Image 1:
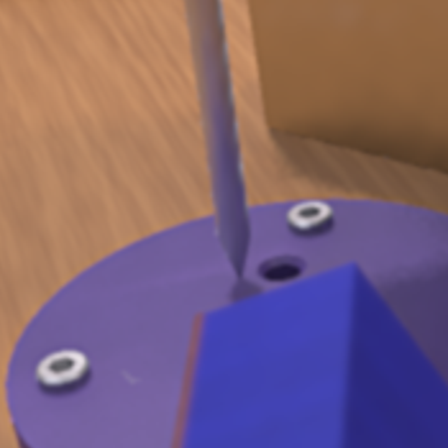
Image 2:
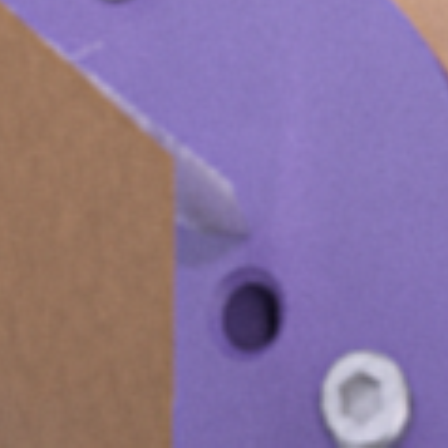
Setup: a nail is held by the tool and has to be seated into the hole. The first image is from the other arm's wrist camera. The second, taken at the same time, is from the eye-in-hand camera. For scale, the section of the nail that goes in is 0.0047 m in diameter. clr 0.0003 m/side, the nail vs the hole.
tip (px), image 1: (240, 276)
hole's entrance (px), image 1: (281, 268)
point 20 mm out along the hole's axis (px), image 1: (262, 141)
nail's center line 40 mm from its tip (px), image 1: (204, 13)
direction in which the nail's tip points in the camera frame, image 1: [0.07, 0.85, 0.53]
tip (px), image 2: (248, 234)
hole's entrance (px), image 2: (246, 312)
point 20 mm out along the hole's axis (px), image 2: (132, 220)
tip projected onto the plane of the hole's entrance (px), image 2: (248, 234)
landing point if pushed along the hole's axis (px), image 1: (240, 277)

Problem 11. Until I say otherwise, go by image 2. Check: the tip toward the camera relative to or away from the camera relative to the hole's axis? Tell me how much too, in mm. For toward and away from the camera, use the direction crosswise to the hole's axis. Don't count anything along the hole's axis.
away, 3.7 mm

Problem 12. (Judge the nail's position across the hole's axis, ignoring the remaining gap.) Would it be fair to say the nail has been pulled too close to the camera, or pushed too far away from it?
pushed

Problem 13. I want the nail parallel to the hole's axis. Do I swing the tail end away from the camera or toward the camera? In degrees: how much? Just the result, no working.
toward, 1.2 degrees

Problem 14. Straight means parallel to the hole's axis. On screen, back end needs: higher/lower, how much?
Higher, 2.6°

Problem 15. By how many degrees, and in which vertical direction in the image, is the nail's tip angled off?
2.6° up
